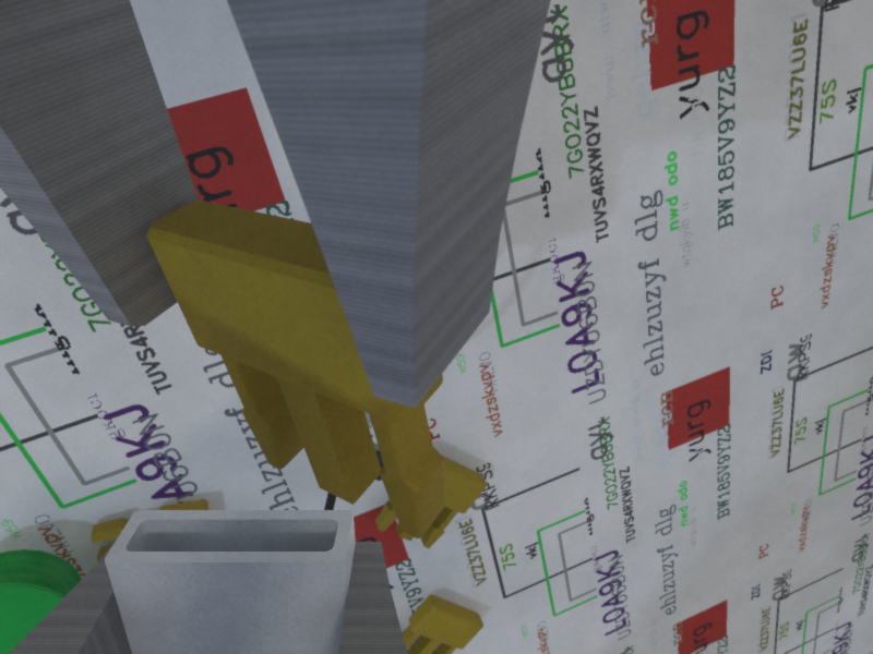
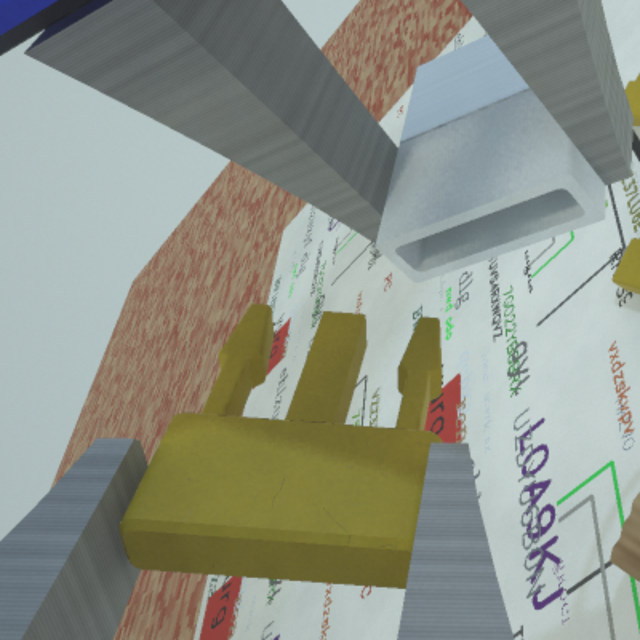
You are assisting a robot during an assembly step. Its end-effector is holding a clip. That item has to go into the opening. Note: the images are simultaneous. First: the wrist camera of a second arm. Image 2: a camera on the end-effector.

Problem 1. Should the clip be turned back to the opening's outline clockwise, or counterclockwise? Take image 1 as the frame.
counterclockwise

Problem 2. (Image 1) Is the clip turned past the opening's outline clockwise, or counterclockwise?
clockwise
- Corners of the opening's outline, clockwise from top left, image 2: [391, 249], [564, 186], [588, 214], [418, 273]

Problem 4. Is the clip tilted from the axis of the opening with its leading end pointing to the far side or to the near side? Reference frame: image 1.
Far side

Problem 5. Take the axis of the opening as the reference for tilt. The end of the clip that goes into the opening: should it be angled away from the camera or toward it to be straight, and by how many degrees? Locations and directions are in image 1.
Toward the camera, 8.7°
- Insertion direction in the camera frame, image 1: [0.00, 0.91, 0.42]
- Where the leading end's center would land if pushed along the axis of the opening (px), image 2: [364, 249]
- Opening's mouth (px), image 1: [234, 534]
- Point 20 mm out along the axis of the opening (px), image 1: [218, 444]

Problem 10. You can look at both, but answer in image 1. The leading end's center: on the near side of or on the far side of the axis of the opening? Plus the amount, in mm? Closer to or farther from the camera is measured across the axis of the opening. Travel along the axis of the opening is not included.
Near side, 12.8 mm

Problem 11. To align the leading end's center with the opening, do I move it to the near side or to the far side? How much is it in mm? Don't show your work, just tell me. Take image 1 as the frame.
Far side, 12.8 mm

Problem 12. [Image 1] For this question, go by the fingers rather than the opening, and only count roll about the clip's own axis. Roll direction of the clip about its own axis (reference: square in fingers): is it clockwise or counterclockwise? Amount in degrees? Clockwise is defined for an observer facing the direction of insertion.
Clockwise, 4.1°

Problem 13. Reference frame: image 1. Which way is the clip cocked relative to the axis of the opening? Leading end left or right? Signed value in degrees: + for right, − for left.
11.1
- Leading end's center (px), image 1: [351, 481]
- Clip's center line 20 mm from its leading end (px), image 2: [318, 413]
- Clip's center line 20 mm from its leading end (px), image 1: [320, 391]
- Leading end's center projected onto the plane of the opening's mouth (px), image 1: [357, 561]
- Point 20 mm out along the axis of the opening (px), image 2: [475, 325]
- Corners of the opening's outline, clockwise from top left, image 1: [142, 519], [339, 519], [332, 551], [122, 551]
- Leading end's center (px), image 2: [346, 326]
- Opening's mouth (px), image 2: [487, 232]
